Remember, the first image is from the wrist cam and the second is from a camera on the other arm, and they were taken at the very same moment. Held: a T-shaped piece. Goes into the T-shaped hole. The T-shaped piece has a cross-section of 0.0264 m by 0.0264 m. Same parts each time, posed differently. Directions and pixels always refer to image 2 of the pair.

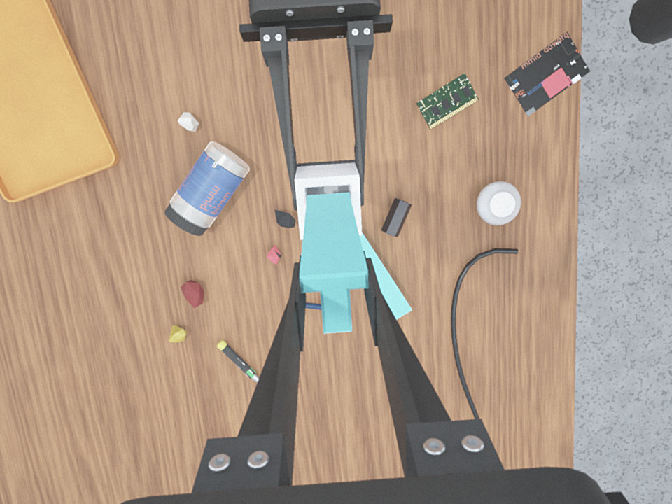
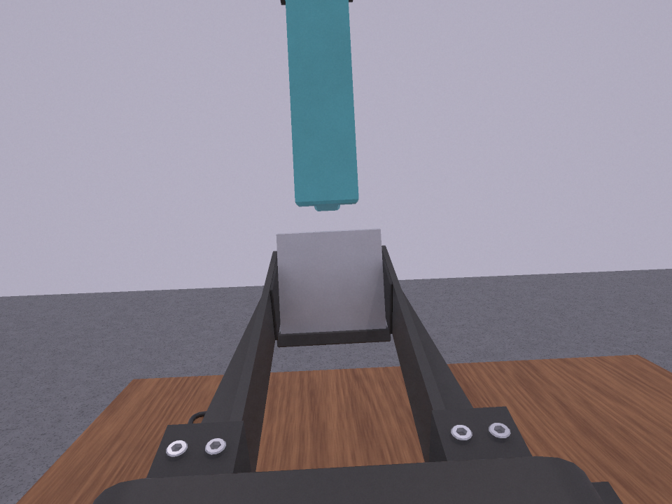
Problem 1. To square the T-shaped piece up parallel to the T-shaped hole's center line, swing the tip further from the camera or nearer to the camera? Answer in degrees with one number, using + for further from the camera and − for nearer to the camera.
0.0

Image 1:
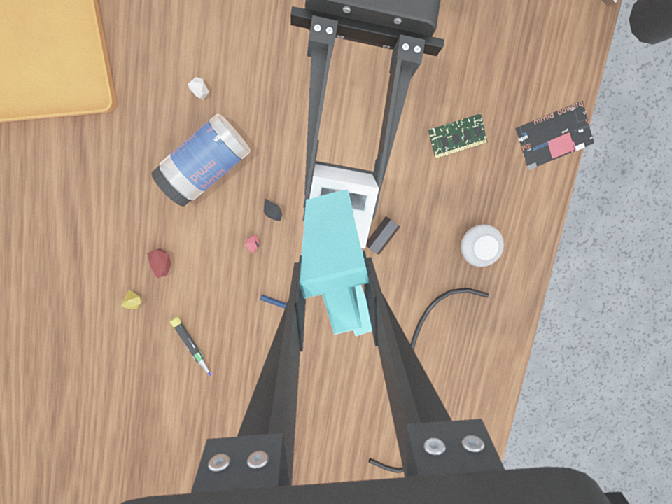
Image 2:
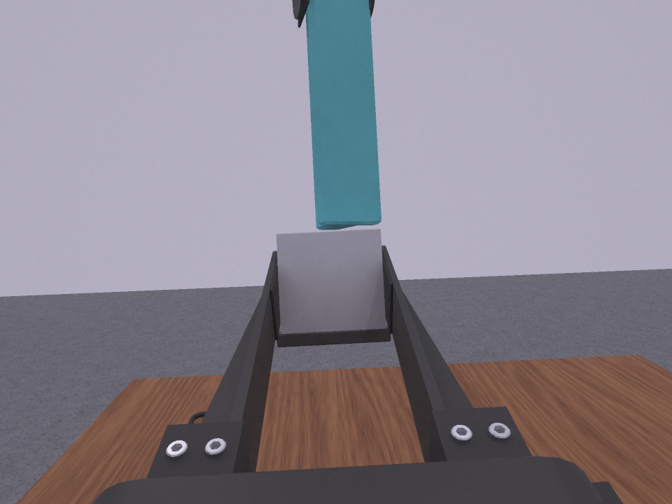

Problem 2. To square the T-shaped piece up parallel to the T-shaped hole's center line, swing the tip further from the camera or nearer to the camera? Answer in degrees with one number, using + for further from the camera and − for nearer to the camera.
0.0

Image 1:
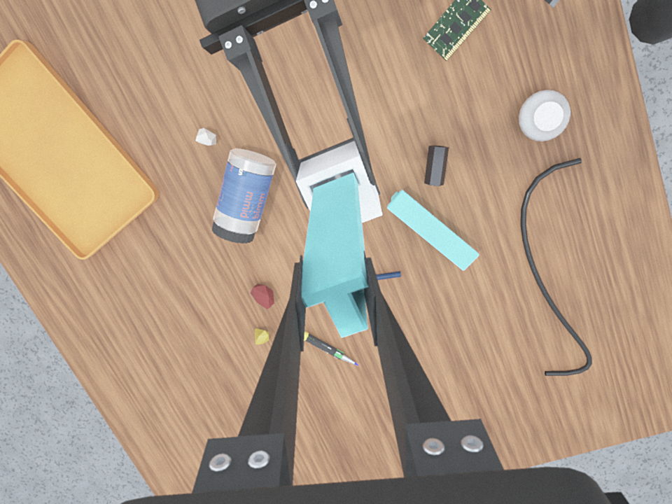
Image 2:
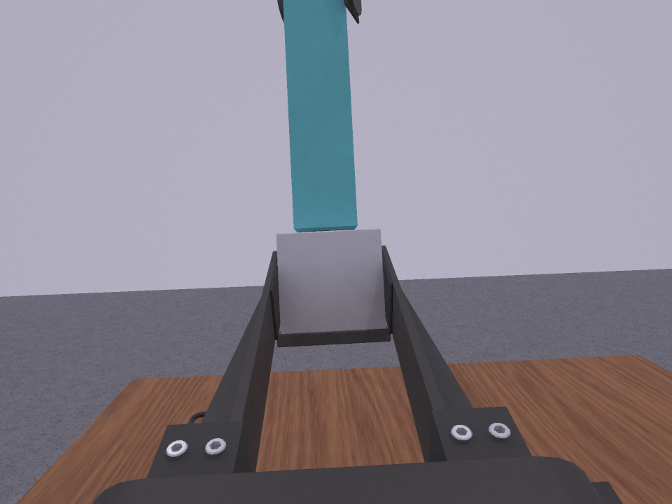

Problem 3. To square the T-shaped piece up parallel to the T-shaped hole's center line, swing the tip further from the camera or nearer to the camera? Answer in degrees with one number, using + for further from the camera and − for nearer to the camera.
0.5

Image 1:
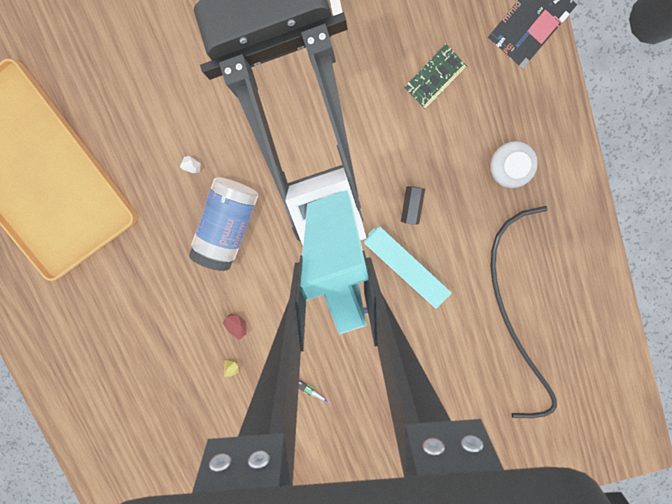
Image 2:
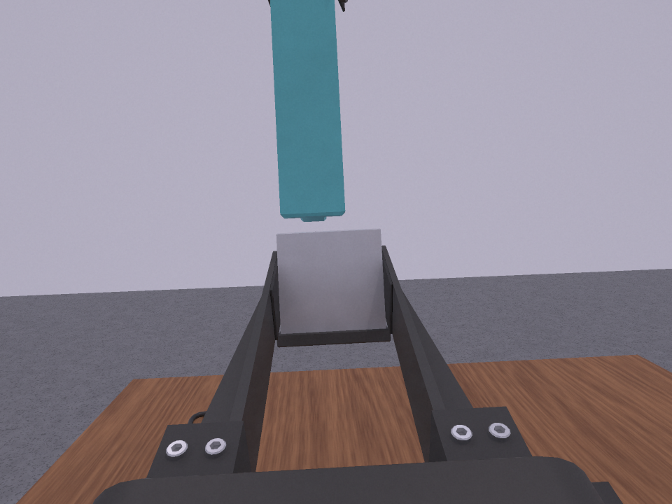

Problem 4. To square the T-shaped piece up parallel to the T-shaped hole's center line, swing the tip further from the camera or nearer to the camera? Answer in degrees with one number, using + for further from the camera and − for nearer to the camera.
-0.4
